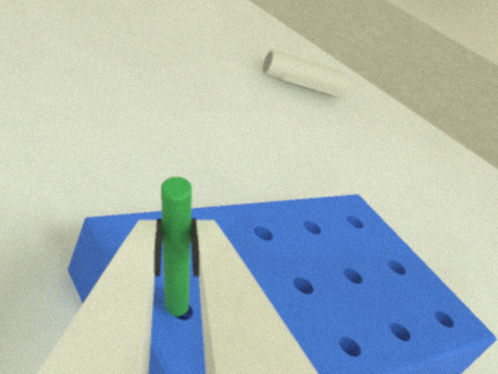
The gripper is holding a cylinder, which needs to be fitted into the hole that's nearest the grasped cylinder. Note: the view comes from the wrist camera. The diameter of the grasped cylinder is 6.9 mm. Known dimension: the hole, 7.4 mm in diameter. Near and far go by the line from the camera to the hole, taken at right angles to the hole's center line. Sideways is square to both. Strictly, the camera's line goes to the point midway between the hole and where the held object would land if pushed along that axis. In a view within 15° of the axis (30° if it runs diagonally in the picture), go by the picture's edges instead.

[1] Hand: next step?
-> Tilt the cylinder's tail end 13° right and 20° away from the camera, pivoting on its tip. Shift the cylinder 2 mm right and 2 mm away from the camera. Then guide it straight in.
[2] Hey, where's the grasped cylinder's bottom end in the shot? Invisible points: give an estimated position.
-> (176, 306)
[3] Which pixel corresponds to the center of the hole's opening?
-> (181, 309)
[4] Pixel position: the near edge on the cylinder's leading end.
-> (173, 314)
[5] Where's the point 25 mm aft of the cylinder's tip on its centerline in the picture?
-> (176, 258)
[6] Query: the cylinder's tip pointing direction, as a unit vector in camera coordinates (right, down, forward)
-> [0.02, 0.65, 0.76]
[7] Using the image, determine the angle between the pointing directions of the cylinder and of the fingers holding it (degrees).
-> 57°
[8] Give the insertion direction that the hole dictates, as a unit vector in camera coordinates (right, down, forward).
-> [-0.32, 0.76, 0.57]
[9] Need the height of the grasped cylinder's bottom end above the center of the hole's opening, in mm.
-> 2 mm
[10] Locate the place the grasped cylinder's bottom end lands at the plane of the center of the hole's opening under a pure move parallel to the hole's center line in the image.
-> (174, 310)
